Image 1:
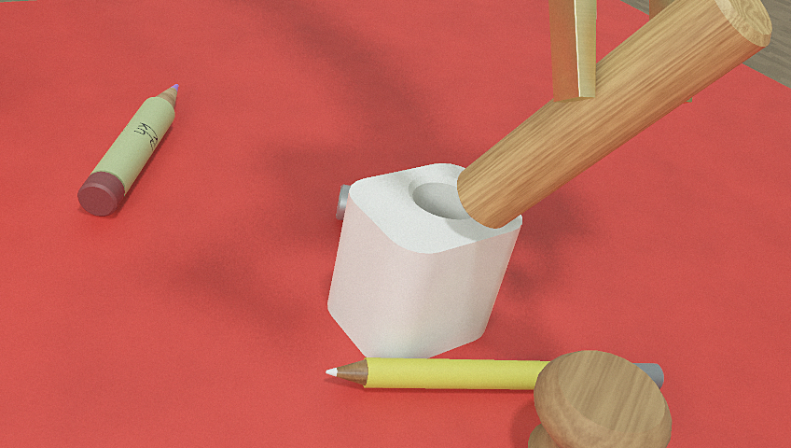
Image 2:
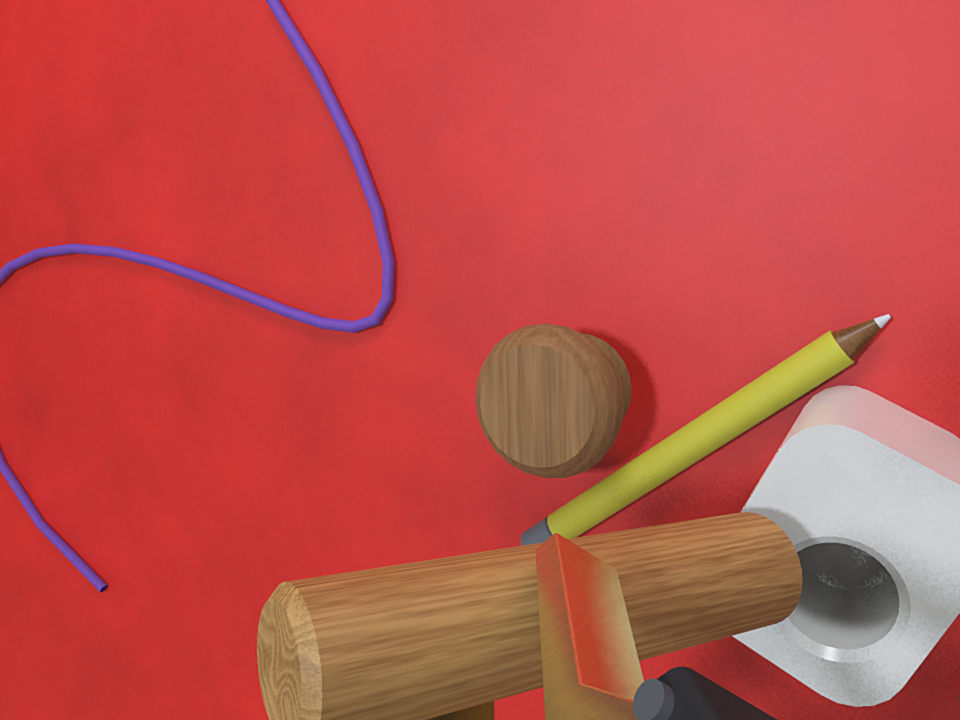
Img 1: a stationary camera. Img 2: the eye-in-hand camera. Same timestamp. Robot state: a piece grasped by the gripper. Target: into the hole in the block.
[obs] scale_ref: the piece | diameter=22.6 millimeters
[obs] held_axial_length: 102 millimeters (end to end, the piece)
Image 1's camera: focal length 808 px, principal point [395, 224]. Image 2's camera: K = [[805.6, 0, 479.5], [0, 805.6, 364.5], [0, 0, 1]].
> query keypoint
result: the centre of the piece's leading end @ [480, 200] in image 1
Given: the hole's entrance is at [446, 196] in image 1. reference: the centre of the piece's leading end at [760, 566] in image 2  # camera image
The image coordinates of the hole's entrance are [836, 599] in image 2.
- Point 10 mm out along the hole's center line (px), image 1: [453, 172]
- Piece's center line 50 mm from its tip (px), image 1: [590, 118]

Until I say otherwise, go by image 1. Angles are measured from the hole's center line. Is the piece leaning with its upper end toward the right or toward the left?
Its upper end is leaning toward the right.
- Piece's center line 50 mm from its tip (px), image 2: [570, 606]
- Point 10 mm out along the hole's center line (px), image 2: [832, 619]
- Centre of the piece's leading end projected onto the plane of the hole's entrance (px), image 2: [766, 551]

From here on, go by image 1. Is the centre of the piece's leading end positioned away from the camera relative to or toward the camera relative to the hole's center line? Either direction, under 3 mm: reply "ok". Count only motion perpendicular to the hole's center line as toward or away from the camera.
Toward

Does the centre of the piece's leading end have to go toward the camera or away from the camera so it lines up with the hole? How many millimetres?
Away, 12 mm
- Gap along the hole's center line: 9 mm
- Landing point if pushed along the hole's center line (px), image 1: [473, 223]

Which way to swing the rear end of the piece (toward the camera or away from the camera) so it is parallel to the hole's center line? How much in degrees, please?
Away, 14 degrees

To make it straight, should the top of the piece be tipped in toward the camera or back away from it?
It should be tipped 14 degrees back away from the camera.

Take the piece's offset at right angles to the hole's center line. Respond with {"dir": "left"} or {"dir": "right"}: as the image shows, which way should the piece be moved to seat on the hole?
{"dir": "left"}

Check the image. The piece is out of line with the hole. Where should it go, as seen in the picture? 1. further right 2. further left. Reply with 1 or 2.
2

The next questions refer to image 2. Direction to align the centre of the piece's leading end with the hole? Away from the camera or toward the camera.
Away

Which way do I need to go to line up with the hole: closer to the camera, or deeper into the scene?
Deeper into the scene.
